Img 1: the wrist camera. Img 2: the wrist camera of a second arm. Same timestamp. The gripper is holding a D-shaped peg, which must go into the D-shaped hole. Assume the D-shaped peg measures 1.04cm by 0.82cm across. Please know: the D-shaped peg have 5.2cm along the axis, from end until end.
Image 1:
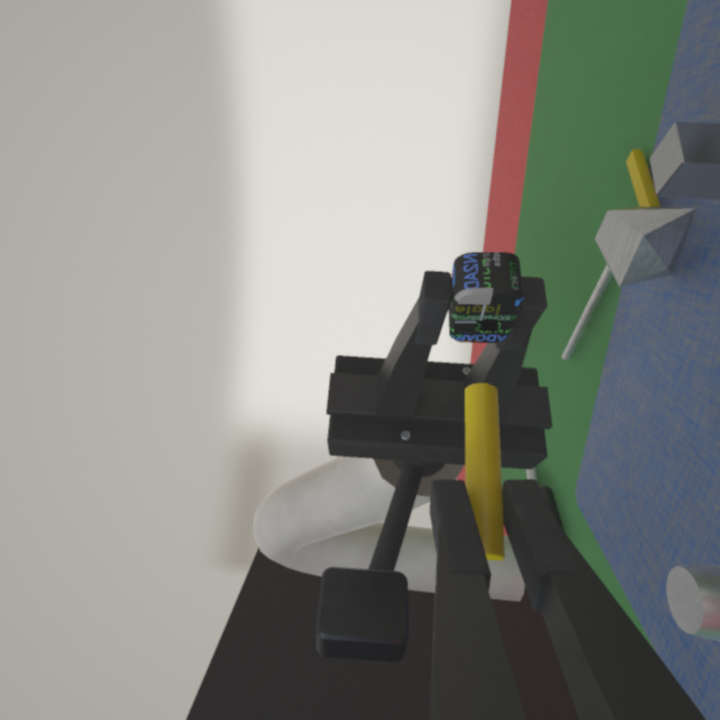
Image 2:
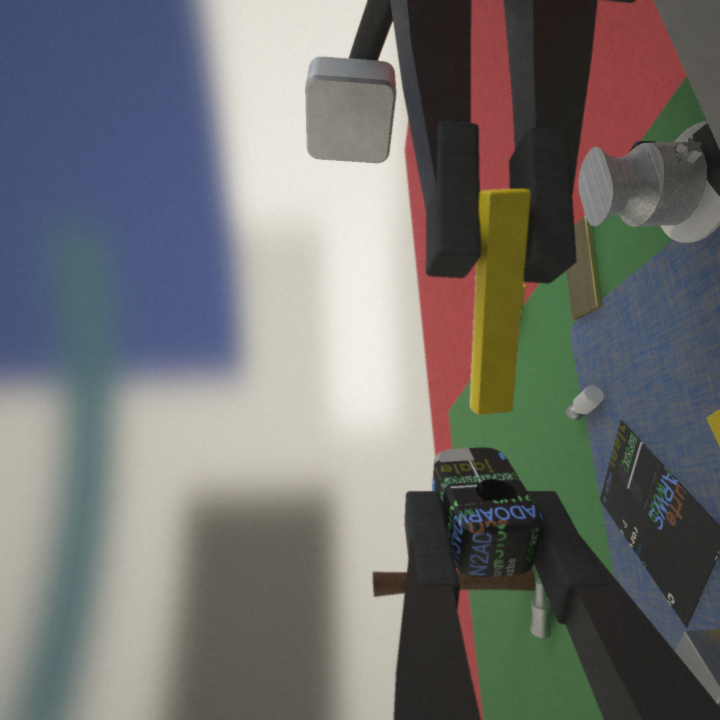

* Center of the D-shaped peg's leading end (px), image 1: (481, 389)
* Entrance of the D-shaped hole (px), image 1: (487, 326)
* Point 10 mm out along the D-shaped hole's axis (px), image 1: (489, 351)
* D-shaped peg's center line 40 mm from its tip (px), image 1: (484, 514)
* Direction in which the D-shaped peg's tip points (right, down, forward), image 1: [0.10, -0.85, 0.51]
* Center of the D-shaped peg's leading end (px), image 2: (491, 408)
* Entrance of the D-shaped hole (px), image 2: (496, 492)
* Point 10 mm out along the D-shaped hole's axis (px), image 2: (500, 461)
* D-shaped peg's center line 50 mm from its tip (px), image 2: (504, 199)
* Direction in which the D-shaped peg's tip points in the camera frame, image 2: [0.04, 0.93, 0.36]
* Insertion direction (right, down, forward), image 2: [0.00, 0.91, 0.41]
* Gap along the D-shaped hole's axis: 25.3 mm
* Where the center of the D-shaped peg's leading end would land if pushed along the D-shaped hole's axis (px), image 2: (480, 489)
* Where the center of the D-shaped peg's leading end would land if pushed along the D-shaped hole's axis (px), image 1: (477, 324)

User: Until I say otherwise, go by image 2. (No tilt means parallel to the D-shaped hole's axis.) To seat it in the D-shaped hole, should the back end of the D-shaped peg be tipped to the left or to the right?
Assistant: right

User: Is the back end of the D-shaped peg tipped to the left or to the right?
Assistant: left

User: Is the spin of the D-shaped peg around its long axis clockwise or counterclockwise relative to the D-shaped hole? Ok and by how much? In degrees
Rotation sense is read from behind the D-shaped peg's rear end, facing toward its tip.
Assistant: Counterclockwise, 0.4°

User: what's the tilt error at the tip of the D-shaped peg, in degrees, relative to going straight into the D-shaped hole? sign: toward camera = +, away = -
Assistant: +1.9°

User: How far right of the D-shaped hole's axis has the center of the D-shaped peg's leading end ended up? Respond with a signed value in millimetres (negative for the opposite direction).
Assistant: -4.1

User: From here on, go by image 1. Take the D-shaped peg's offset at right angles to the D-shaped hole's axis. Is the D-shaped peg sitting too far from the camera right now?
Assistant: No

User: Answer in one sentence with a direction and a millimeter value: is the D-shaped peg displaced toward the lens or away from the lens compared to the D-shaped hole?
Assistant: It is displaced 2.2 mm toward the lens.
